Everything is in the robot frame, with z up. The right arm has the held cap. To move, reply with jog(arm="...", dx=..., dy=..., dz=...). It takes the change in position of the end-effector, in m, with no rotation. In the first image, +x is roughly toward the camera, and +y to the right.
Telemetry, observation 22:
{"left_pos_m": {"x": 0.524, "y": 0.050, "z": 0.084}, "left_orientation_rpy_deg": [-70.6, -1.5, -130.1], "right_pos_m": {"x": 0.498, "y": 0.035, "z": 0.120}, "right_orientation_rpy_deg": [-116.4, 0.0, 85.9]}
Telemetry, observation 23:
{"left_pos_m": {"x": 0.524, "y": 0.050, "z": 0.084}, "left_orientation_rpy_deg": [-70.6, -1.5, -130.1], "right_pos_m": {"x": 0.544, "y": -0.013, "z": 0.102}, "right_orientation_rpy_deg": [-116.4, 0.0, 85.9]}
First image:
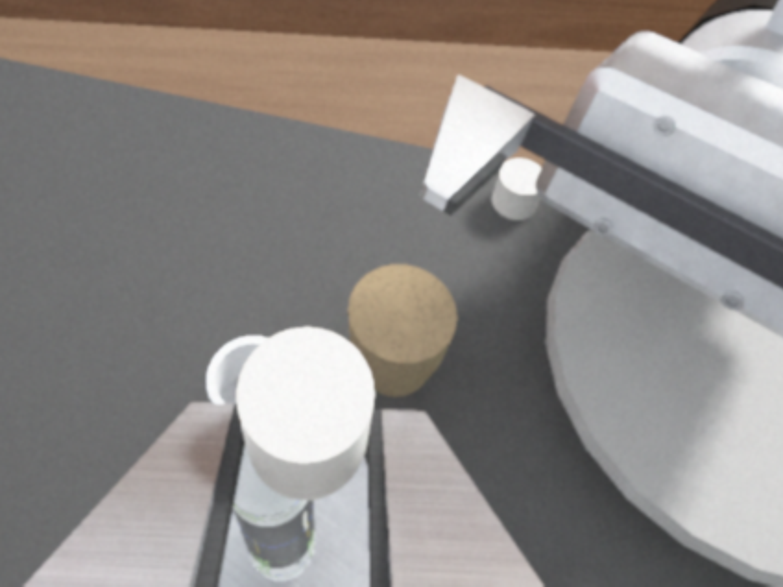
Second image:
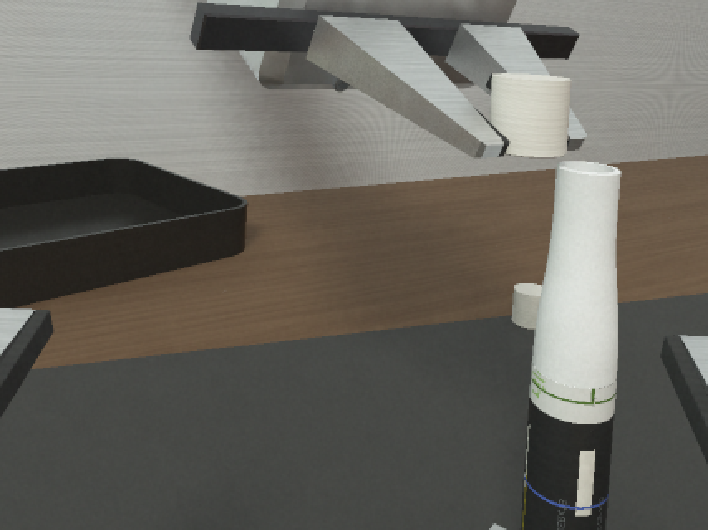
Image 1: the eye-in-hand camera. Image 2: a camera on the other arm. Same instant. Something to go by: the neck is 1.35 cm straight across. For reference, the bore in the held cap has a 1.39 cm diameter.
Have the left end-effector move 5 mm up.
jog(arm="left", dx=0.000, dy=0.000, dz=0.005)
